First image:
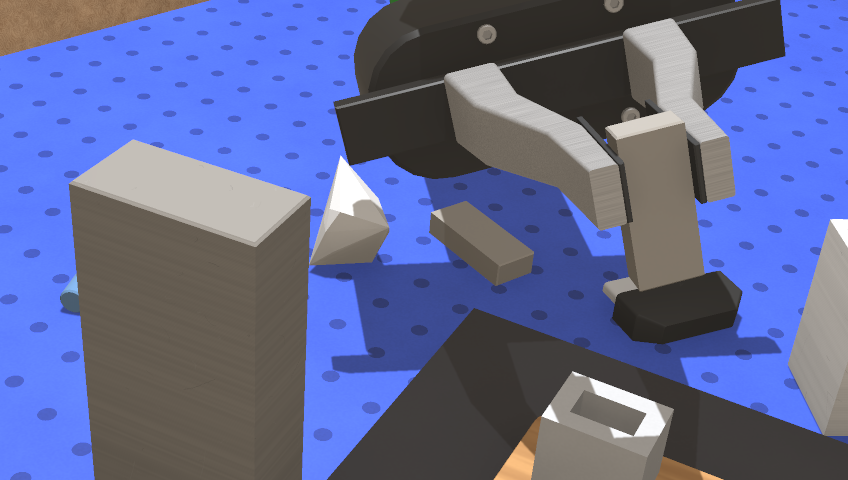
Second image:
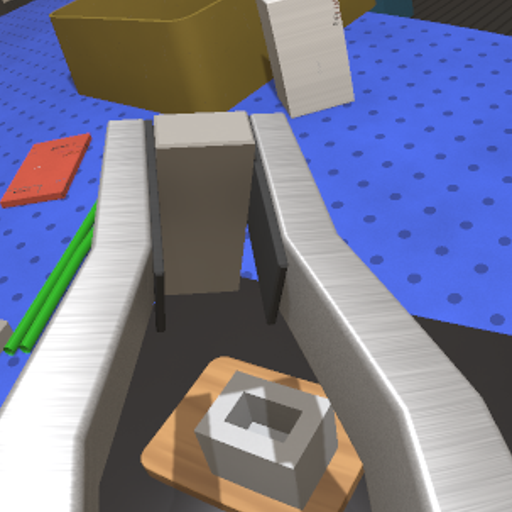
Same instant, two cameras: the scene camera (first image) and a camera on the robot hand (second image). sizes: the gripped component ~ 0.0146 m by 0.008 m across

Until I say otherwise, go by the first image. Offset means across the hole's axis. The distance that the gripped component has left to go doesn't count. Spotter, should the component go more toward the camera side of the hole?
No

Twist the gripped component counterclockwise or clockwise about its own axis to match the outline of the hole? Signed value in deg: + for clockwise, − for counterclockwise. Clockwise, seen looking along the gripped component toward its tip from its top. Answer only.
37

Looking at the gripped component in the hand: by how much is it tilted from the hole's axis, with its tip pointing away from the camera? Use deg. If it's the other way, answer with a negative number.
-5

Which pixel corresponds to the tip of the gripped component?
(666, 276)

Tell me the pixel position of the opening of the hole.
(608, 412)

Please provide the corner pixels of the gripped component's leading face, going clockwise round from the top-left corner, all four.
(631, 278), (691, 262), (702, 275), (641, 291)

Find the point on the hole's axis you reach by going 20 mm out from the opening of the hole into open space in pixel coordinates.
(621, 345)

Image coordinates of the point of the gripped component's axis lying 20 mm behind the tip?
(654, 193)

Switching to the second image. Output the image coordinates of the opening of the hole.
(263, 416)

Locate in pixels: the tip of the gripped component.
(197, 277)

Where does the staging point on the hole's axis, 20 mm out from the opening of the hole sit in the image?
(248, 361)

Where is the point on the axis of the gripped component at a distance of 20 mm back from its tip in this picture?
(200, 202)

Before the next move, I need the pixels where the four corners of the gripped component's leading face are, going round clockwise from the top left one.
(160, 265), (231, 261), (235, 290), (162, 294)

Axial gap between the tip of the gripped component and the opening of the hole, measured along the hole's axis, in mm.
41.9 mm

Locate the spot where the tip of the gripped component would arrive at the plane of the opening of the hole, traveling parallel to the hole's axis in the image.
(238, 407)

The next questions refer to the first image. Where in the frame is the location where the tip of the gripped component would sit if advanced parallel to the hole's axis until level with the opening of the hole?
(634, 422)
